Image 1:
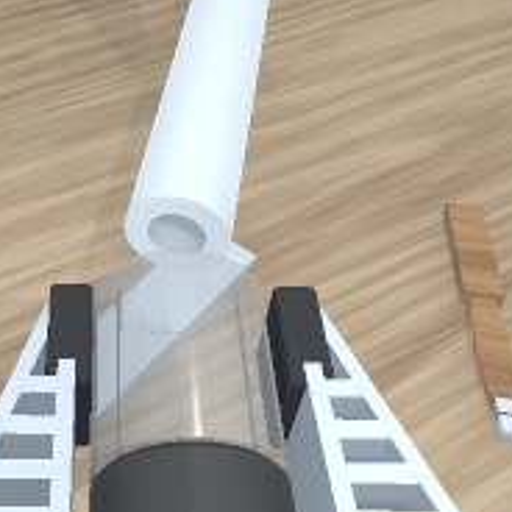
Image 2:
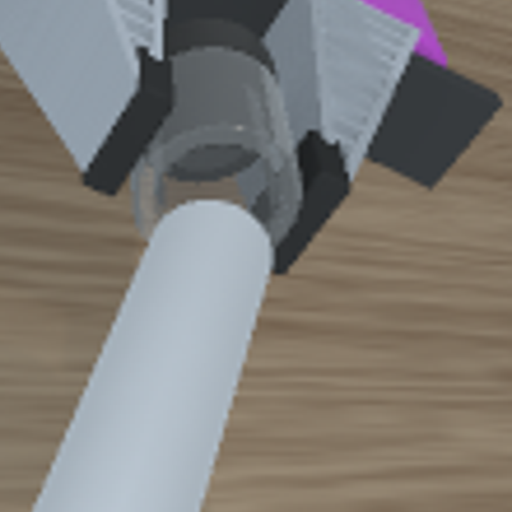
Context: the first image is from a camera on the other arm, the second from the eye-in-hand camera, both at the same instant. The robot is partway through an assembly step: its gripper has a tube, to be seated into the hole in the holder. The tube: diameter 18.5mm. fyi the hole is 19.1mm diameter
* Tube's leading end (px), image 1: [176, 235]
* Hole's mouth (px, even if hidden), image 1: [176, 298]
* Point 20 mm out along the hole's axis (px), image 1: [169, 199]
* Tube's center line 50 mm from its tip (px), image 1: [215, 66]
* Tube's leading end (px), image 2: [210, 254]
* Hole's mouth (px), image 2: [216, 201]
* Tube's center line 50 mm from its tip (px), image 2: [141, 445]
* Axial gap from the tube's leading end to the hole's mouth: 13.8 mm
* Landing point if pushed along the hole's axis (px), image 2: [204, 208]
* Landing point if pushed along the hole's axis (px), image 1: [181, 305]

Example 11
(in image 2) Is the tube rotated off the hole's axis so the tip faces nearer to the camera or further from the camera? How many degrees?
Further, 5.4°

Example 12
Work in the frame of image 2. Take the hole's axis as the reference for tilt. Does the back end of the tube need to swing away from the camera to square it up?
Yes

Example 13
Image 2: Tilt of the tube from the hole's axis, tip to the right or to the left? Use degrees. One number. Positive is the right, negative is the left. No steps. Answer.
13.1

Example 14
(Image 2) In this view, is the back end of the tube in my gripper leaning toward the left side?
Yes

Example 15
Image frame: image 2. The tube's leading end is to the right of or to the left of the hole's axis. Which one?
Left

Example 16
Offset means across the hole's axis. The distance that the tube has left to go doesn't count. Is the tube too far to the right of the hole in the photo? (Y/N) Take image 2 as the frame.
N

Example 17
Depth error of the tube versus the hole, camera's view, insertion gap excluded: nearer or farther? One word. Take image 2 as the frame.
farther

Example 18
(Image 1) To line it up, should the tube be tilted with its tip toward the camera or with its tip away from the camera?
Tilt it 5.8° with its tip away from the camera.
